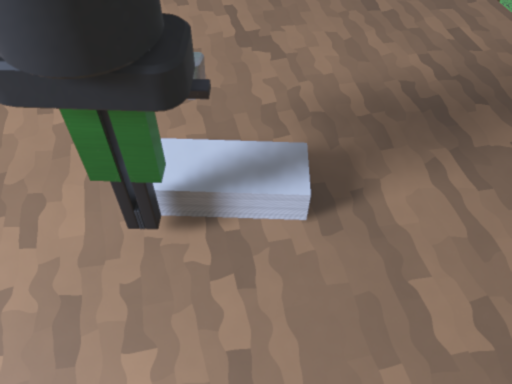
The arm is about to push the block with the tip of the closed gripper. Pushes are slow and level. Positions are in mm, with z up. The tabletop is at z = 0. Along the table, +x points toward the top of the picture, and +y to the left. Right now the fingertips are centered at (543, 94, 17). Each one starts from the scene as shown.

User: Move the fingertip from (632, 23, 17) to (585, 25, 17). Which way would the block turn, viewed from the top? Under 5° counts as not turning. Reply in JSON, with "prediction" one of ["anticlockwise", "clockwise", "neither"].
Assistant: {"prediction": "clockwise"}

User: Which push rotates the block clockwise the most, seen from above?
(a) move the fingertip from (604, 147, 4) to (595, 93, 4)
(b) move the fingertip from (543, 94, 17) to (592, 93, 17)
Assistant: (b)
